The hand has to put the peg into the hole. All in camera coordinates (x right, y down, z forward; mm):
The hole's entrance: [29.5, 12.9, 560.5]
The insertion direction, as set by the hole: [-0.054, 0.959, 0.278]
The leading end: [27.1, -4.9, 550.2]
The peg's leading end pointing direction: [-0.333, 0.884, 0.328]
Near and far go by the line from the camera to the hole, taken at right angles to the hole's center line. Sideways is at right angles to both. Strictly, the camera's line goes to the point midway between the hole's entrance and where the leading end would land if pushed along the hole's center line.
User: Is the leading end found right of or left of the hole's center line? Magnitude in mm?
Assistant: Left, 3.1 mm
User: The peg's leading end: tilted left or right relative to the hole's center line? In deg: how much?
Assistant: Left, 17 degrees
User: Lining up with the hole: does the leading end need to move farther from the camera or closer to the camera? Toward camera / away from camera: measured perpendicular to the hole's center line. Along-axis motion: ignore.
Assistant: Farther
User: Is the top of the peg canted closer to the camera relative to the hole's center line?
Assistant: Yes
